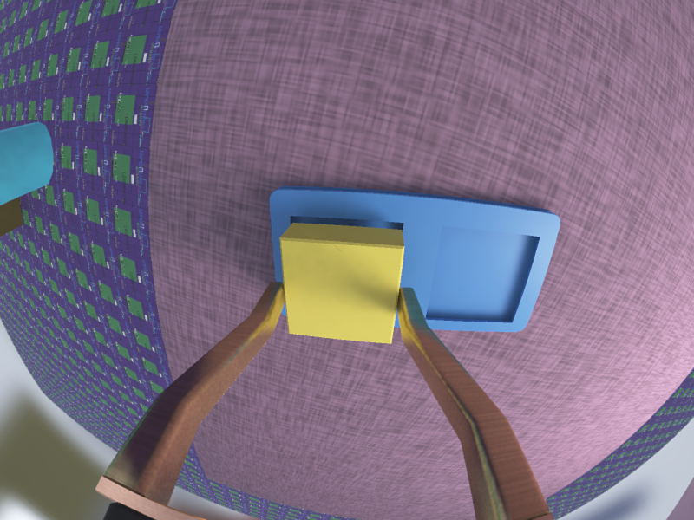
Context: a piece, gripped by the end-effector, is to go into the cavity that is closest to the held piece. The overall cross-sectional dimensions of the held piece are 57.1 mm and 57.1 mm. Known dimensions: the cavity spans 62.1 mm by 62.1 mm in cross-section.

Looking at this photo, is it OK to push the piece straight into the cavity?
Yes. It's lined up and straight, so slide it straight in.
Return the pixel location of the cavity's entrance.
(344, 270)
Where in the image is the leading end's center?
(345, 273)
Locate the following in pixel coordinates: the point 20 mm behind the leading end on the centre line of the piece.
(340, 292)
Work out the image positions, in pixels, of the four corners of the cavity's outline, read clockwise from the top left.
(290, 215), (403, 222), (392, 317), (295, 308)
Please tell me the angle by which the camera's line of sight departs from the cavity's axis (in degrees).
29°
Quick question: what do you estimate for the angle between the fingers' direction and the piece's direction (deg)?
4°
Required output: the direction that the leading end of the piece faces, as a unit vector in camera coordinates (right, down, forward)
[0.12, -0.43, 0.90]
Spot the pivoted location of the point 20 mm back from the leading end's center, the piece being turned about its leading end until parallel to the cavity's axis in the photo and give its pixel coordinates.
(340, 292)
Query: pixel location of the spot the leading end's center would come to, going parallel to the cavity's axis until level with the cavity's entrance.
(346, 268)
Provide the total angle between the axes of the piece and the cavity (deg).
0°
